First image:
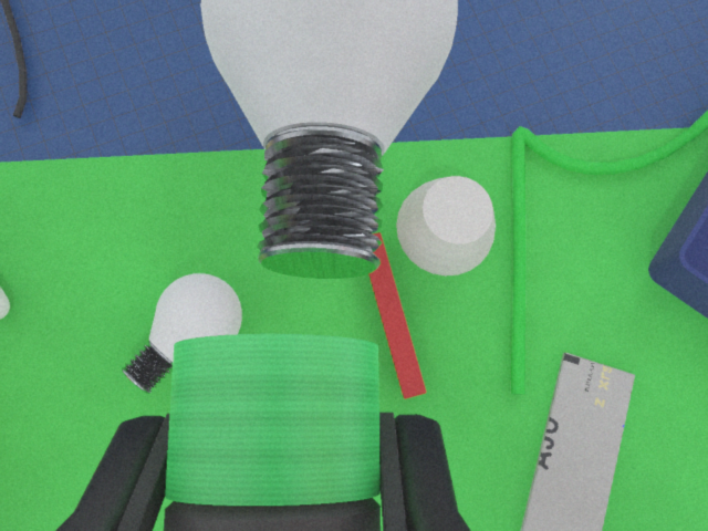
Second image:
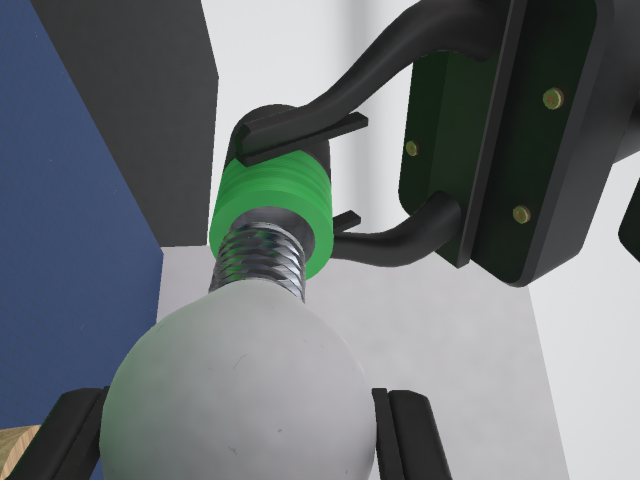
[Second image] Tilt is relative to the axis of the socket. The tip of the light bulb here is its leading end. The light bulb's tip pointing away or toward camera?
away
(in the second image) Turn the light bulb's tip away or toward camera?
toward
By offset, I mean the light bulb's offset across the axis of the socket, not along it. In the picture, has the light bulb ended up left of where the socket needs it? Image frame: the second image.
Yes
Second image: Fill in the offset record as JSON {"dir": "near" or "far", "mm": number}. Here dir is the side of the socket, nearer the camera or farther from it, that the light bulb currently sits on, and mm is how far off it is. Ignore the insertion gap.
{"dir": "near", "mm": 5.0}
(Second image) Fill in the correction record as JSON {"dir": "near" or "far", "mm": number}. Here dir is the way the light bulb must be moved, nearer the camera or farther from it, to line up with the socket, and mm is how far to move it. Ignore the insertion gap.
{"dir": "far", "mm": 5.0}
